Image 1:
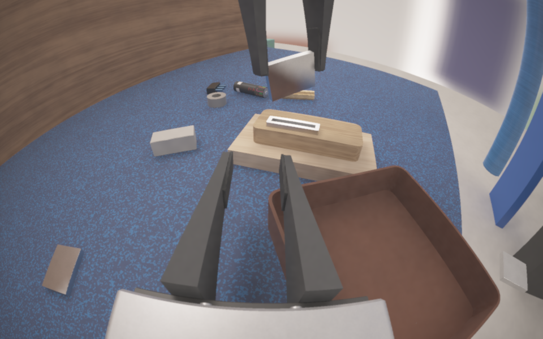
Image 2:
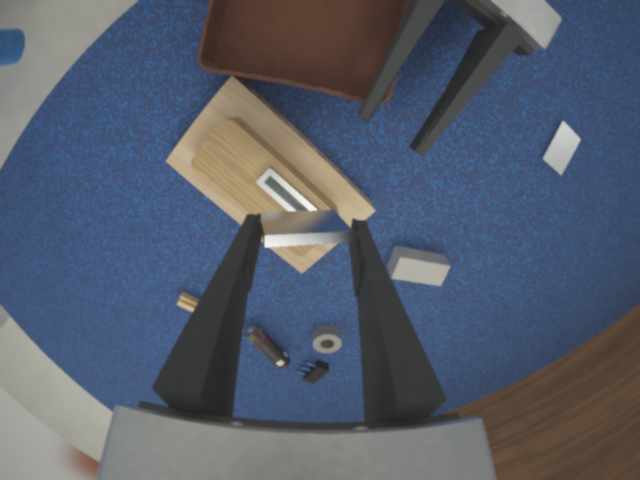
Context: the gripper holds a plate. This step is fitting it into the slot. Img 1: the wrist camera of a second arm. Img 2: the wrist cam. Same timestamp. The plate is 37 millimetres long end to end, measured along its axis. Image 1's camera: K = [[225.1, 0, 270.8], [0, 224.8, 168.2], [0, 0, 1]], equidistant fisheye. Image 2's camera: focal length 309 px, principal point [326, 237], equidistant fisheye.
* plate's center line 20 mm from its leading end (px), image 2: [303, 227]
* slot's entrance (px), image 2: [290, 200]
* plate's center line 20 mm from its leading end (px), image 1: [291, 73]

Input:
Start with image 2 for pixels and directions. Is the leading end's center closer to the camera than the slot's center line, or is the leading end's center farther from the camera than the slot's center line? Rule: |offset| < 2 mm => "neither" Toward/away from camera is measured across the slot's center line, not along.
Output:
closer

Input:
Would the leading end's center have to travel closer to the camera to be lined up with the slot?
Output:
no
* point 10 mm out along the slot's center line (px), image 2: [289, 205]

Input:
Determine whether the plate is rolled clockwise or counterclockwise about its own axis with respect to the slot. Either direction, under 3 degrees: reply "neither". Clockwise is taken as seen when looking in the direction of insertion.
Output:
counterclockwise

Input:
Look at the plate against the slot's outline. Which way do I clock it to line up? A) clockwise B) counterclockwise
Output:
A

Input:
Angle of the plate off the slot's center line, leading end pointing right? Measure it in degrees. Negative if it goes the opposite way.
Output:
-13
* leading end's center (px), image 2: [297, 215]
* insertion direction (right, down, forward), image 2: [-0.03, -0.49, 0.87]
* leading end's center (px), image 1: [293, 92]
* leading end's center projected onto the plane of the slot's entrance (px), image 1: [290, 126]

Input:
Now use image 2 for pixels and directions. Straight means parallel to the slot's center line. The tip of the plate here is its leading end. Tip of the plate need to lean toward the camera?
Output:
Yes

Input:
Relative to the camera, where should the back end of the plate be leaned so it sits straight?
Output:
Away from the camera
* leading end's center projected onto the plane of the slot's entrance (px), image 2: [300, 193]
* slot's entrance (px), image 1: [293, 122]
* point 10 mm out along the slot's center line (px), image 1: [294, 114]
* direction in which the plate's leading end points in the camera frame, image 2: [-0.27, -0.39, 0.88]

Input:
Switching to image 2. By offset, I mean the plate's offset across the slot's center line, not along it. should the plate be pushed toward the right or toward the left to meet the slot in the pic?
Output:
toward the left

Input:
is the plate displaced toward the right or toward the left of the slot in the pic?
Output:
toward the right
